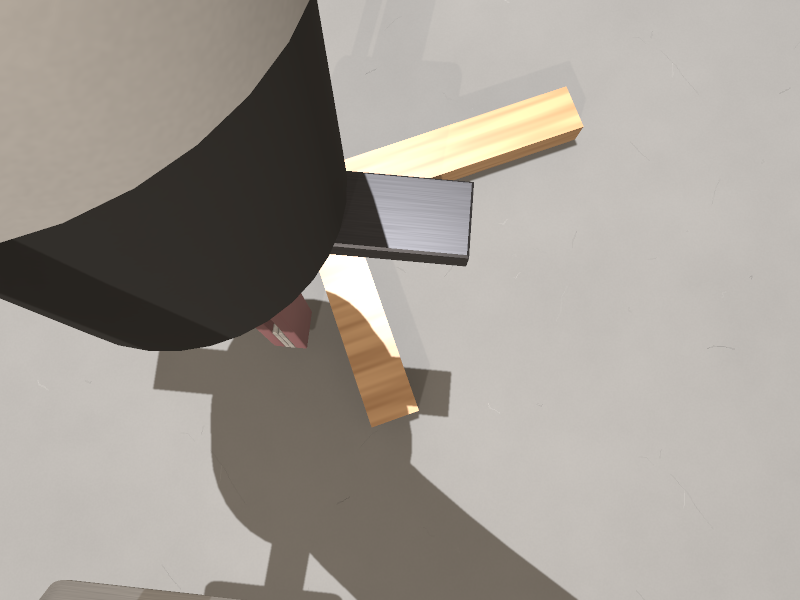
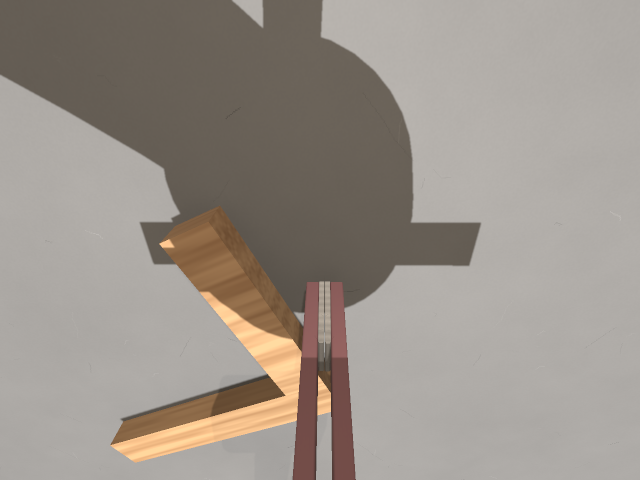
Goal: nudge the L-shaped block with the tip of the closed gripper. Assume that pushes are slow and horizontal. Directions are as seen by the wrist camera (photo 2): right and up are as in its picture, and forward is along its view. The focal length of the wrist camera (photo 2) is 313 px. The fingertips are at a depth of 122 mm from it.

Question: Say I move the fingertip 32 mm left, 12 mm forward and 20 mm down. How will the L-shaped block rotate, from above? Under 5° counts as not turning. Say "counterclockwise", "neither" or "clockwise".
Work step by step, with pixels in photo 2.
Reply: The push goes from (324, 295) to (248, 336).
In photo 2, it goes mostly left.
The center of mass is at (234, 379).
The push's line passes above the center of mass.
Pushing left, above the center of mass, turns it counterclockwise.
Answer: counterclockwise

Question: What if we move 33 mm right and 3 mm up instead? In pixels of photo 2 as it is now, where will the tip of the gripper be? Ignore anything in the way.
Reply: (410, 286)
